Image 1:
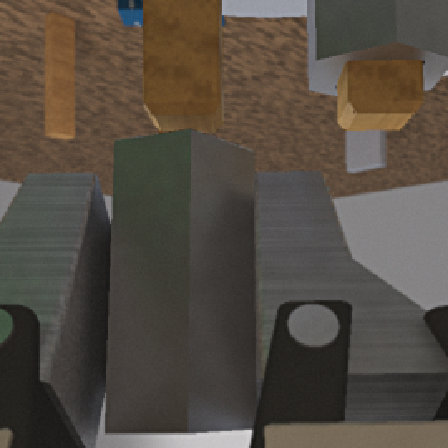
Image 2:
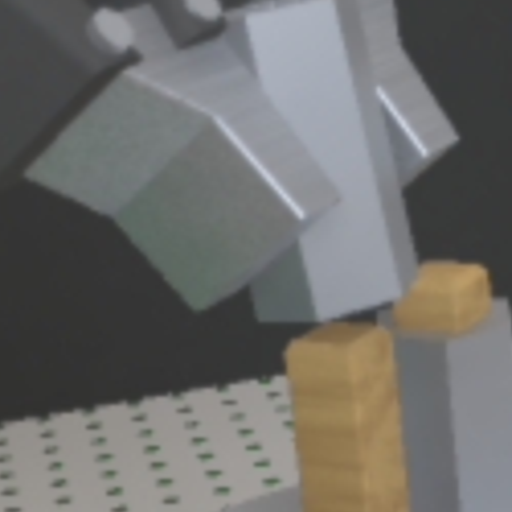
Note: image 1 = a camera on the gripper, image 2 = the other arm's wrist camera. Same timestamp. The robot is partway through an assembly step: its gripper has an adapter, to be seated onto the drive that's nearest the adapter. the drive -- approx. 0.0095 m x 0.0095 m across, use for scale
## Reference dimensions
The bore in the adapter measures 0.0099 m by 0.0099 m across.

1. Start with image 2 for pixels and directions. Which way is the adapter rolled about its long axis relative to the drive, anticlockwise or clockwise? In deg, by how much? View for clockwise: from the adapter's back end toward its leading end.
12.2 deg clockwise
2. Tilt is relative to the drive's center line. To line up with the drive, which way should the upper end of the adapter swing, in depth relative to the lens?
Toward the lens
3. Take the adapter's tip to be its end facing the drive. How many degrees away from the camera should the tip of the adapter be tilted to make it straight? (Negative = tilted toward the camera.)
4.6°
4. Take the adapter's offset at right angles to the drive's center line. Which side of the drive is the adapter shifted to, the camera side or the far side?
The camera side, 1.2 mm.
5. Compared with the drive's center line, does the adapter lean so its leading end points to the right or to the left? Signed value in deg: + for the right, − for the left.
+7.3
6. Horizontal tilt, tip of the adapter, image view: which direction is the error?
Right
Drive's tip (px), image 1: [185, 124]
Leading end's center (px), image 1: [182, 159]
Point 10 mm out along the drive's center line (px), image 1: [186, 201]
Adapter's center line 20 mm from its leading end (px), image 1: [180, 311]
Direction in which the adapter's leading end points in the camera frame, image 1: [-0.02, -0.98, 0.19]
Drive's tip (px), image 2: [337, 332]
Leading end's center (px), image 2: [340, 299]
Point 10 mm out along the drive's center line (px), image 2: [328, 250]
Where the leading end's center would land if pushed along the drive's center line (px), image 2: [344, 335]
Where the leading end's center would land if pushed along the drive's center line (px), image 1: [182, 127]
